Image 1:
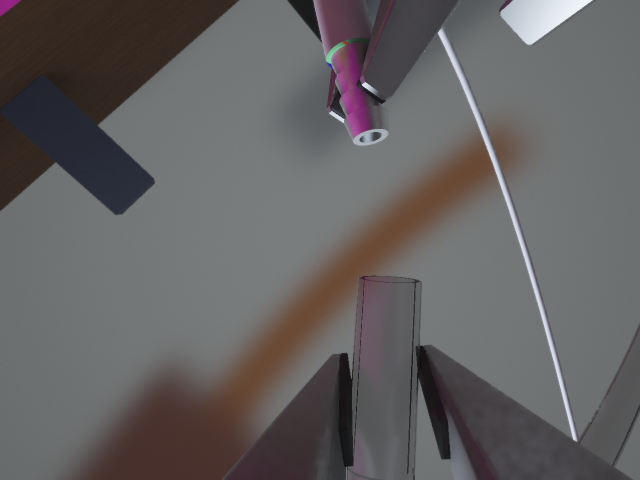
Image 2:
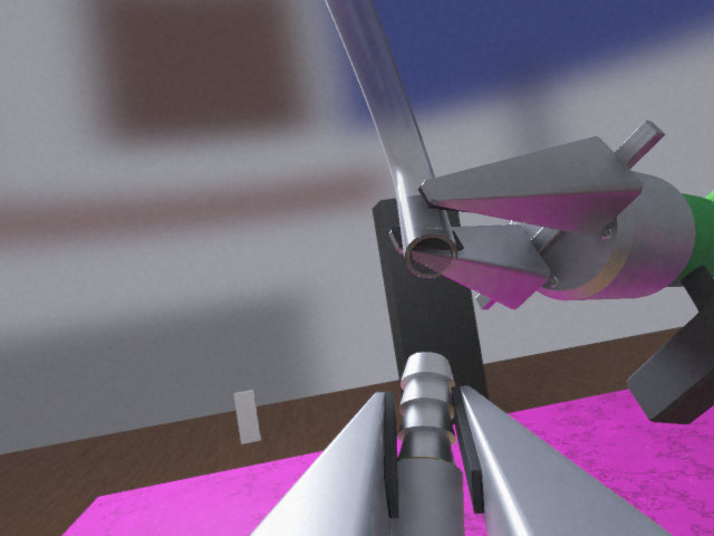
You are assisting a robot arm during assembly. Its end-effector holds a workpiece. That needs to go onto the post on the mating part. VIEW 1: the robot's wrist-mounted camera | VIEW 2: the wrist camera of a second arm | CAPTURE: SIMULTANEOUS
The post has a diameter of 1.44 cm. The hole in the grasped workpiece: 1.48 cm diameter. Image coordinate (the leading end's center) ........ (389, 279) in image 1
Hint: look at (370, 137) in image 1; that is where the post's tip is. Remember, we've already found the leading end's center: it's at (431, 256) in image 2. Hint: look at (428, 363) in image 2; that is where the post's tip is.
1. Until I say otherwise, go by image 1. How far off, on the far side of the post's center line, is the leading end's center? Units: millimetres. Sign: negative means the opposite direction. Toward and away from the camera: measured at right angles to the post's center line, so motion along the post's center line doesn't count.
-2.9
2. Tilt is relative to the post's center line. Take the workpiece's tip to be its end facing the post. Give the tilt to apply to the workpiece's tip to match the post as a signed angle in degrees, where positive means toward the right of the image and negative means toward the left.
-15°
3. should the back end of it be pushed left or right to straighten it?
right
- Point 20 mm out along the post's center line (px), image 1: (384, 197)
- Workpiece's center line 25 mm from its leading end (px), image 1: (385, 369)
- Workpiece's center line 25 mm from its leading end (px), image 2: (423, 221)
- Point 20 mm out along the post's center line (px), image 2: (429, 305)
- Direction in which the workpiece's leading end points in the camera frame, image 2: [-0.01, 0.56, -0.83]
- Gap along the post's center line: 44.8 mm
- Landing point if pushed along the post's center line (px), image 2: (429, 372)
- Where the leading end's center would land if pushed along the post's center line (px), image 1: (357, 136)
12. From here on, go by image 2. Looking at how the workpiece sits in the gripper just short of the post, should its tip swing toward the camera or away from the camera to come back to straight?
Its tip should swing 14° away from the camera.
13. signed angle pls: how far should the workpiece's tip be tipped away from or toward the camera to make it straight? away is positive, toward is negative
+14°
